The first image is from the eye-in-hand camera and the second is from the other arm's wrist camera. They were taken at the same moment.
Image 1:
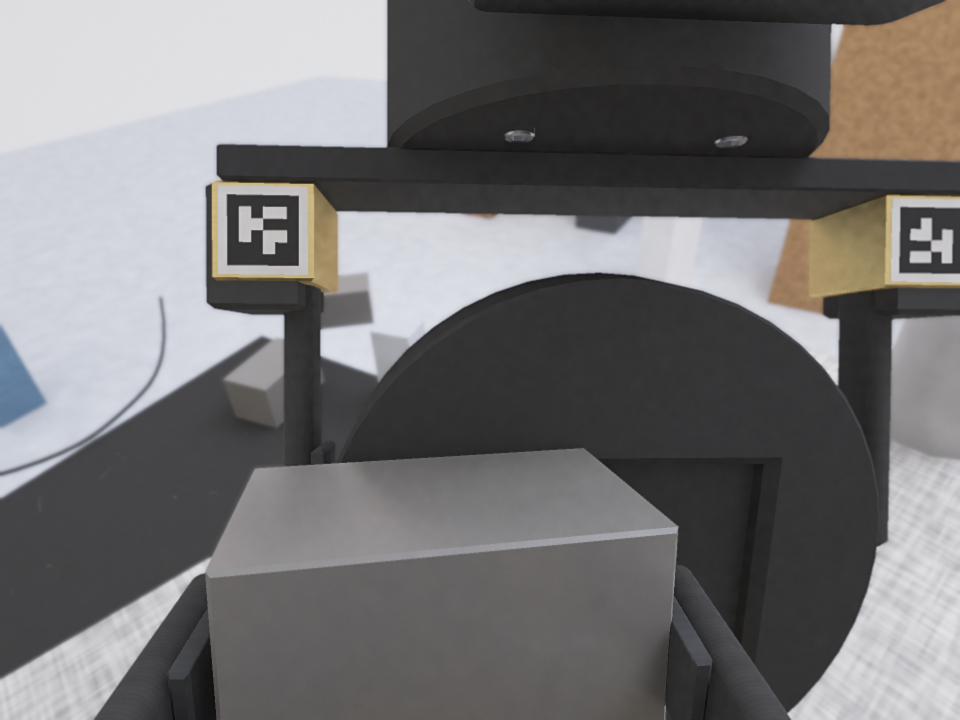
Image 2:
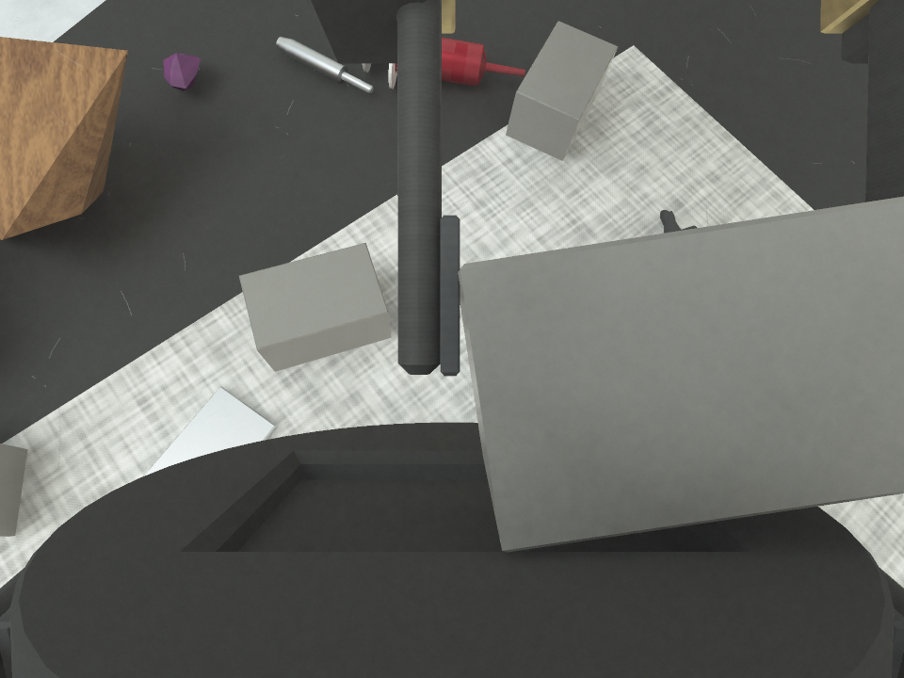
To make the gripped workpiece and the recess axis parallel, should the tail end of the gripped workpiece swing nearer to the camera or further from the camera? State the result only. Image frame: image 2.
Further

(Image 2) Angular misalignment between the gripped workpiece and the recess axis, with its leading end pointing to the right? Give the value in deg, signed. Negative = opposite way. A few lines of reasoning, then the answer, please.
Leading end at (681, 467)
30 mm back along its center line: (656, 244)
If it were straight, that would be at (686, 243)
The difference has a component of 33.5 px to the left
At about 8.12 px/mm, that's 33.5 / 8.12 = 4.1 mm
Its tail end leans asin(4.1 / 30) = 8° that way, so its leading end points to the right
Answer: 8

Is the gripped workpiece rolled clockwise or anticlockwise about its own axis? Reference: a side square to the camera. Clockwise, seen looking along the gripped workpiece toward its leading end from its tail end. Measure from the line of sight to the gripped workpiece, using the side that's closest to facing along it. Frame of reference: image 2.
Anticlockwise
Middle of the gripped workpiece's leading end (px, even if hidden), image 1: (429, 552)
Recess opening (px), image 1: (596, 573)
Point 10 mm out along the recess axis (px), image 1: (611, 609)
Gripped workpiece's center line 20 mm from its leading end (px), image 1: (447, 626)
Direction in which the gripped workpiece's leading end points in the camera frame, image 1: [-0.20, -0.17, 0.97]
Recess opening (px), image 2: (462, 487)
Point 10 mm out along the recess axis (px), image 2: (462, 421)
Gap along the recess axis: 5.3 mm
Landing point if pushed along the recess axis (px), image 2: (680, 506)
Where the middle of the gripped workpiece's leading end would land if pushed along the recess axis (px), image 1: (430, 535)

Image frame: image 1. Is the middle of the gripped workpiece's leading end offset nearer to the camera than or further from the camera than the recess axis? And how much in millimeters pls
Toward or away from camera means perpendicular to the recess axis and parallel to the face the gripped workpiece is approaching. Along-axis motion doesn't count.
13.8 mm nearer

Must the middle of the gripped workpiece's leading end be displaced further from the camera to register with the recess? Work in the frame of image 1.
Yes
